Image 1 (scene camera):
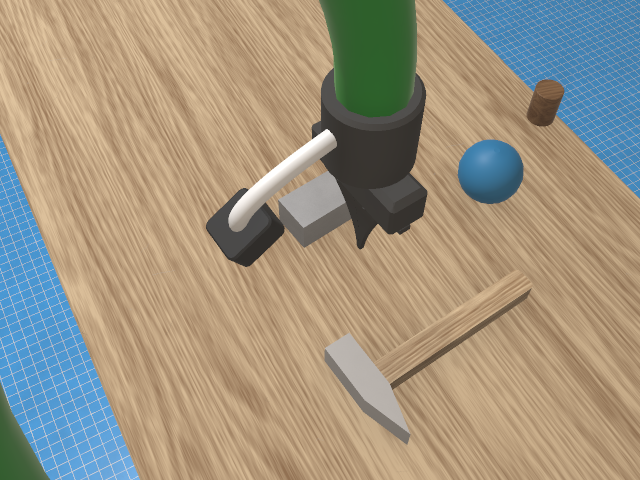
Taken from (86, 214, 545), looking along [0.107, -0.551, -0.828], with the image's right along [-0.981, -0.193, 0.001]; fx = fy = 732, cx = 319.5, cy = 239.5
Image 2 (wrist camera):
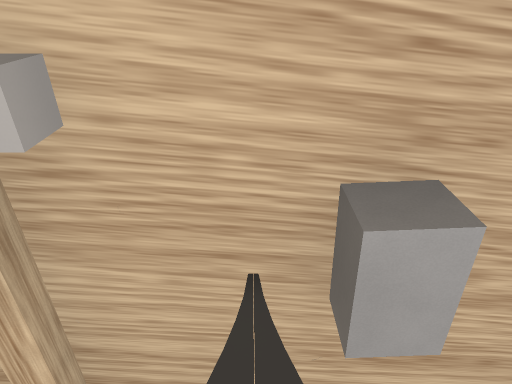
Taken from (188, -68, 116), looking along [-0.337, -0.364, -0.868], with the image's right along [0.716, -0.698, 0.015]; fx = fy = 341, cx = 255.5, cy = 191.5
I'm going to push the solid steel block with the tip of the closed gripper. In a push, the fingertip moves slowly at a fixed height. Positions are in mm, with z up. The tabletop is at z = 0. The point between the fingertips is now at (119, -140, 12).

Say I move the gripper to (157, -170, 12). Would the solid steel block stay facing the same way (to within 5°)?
Yes

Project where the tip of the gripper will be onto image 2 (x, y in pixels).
(371, 265)

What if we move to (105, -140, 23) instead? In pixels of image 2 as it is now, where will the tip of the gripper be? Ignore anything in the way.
(227, 315)

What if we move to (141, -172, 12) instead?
(342, 289)

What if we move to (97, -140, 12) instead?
(216, 303)

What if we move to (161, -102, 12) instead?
(263, 149)

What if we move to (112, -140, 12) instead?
(240, 285)

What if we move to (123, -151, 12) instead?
(277, 286)
